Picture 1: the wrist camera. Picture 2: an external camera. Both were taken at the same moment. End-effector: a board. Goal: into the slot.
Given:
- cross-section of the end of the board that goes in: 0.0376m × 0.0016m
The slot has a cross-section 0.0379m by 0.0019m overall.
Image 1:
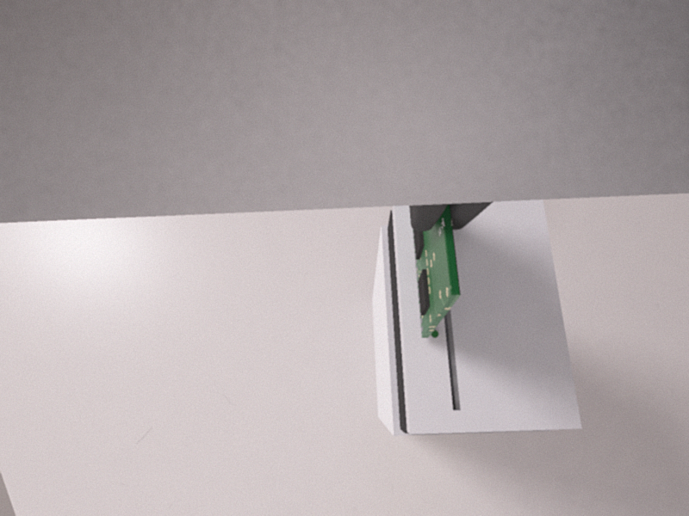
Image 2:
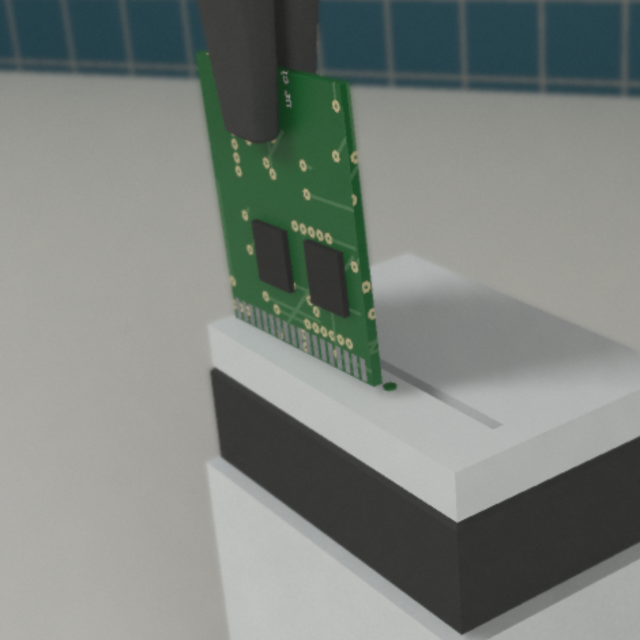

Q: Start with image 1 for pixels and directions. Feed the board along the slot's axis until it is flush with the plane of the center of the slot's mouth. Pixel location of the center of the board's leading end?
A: (418, 268)
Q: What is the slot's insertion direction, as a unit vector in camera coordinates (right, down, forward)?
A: [0.03, 0.29, 0.96]
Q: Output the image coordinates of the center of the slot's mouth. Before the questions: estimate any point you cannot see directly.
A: (449, 333)
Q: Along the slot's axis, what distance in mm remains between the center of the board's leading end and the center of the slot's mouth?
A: 1.0 mm
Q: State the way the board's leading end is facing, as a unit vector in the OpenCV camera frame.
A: [0.05, 0.33, 0.94]
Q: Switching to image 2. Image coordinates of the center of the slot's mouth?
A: (410, 379)
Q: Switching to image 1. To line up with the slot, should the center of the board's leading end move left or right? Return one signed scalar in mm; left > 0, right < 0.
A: -7.2
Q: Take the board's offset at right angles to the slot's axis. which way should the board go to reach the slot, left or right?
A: right
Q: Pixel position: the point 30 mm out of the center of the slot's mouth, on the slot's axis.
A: (477, 313)
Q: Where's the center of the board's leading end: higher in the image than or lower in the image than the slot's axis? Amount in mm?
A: higher, 17.4 mm
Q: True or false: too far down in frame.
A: False
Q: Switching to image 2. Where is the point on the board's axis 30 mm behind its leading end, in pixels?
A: (279, 160)
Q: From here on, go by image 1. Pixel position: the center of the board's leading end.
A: (418, 267)
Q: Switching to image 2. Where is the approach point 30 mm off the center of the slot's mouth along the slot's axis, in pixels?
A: (398, 183)
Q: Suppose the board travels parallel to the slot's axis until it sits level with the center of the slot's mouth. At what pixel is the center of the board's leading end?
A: (304, 354)
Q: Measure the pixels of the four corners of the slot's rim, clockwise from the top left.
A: (329, 340), (339, 336), (504, 424), (493, 429)
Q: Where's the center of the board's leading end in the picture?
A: (304, 348)
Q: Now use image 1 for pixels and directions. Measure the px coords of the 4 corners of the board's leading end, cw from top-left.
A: (410, 204), (415, 204), (427, 337), (421, 338)
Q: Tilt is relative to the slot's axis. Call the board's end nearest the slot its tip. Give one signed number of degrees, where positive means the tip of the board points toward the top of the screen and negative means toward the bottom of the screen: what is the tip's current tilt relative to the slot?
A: -2
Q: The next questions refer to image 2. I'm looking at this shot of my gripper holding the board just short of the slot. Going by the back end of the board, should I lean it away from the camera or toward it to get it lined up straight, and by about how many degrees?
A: Toward the camera, 2°
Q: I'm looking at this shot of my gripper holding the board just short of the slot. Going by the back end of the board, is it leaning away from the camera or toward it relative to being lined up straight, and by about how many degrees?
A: Away from the camera, 2°
